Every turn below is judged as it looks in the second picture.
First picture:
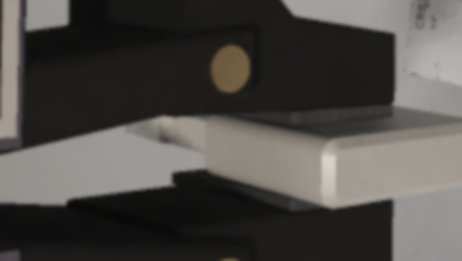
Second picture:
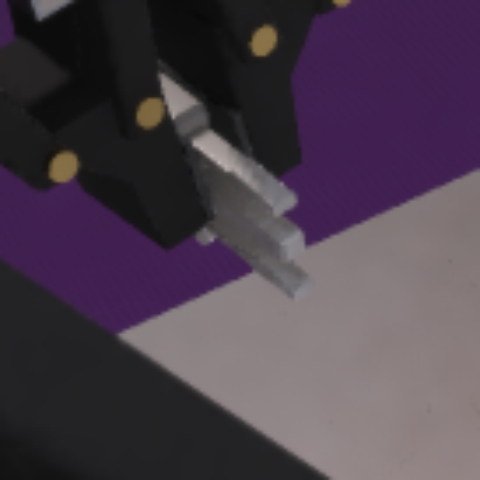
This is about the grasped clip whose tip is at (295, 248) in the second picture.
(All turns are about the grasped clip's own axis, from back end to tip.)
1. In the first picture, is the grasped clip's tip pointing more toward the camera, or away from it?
Away
